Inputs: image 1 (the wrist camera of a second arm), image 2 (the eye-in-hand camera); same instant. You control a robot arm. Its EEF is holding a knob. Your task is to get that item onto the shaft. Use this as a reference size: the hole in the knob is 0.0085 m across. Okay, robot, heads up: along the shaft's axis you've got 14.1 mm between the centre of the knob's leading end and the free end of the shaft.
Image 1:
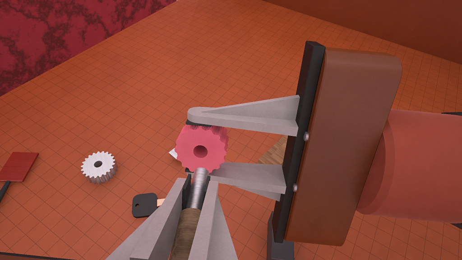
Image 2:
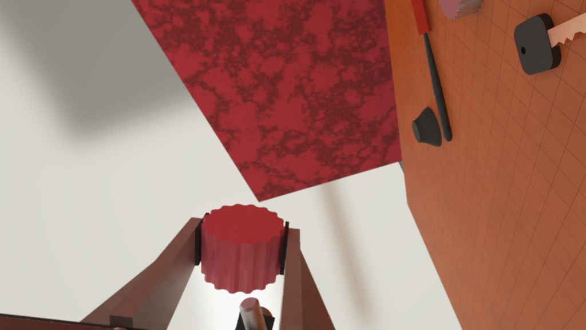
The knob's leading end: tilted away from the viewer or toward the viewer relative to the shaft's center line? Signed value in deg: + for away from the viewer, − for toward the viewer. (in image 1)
-17

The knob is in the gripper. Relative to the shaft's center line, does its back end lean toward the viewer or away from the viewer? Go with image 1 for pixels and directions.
Away
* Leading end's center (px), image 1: (200, 151)
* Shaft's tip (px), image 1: (201, 171)
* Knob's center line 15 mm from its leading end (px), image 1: (204, 140)
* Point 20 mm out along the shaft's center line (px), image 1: (207, 145)
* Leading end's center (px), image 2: (241, 267)
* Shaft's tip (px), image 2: (248, 302)
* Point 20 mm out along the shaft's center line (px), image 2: (235, 259)
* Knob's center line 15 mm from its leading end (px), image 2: (243, 234)
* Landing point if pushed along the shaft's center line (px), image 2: (249, 297)
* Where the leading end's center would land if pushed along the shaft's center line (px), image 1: (196, 170)

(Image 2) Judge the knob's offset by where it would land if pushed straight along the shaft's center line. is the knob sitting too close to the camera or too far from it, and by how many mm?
too far from the camera, 2.8 mm

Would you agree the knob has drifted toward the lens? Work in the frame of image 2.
No

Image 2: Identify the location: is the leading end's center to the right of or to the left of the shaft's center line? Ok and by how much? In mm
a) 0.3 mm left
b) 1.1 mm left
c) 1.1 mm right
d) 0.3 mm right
c

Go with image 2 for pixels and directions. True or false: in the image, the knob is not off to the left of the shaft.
True
